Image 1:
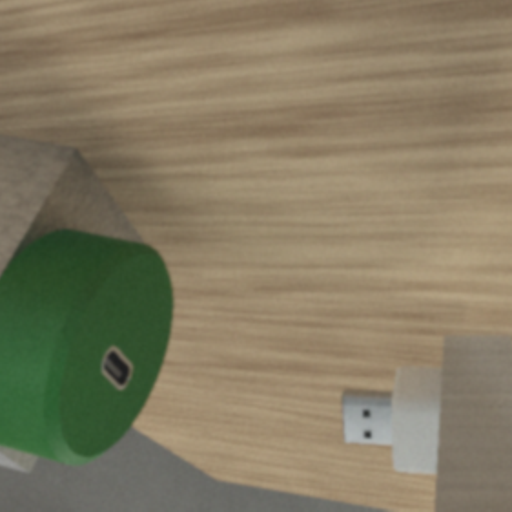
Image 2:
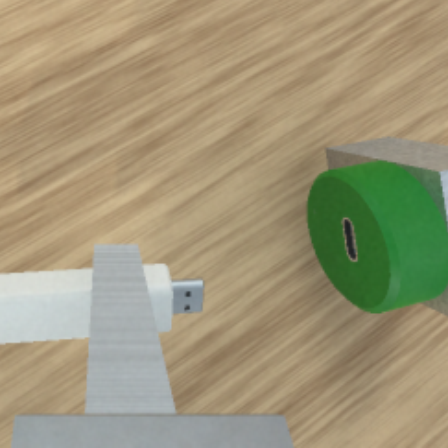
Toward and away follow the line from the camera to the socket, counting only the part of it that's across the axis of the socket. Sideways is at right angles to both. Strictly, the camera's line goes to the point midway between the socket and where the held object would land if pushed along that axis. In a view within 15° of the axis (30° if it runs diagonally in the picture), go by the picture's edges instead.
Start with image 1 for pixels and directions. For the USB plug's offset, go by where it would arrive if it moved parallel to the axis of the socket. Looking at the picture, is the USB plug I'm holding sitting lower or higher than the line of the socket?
higher
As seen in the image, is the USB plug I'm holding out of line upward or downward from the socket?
upward
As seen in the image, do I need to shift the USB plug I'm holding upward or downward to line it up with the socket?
downward
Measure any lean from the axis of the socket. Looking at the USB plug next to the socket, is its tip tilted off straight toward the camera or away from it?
Its tip is tilted off toward the camera.
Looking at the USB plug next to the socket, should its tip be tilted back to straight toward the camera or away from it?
Its tip should be tilted back away from the camera.
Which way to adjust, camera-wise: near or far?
Far.
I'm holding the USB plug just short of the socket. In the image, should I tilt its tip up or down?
Up
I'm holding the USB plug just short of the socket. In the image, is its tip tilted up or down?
Down
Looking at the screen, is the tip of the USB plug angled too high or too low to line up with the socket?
Too low
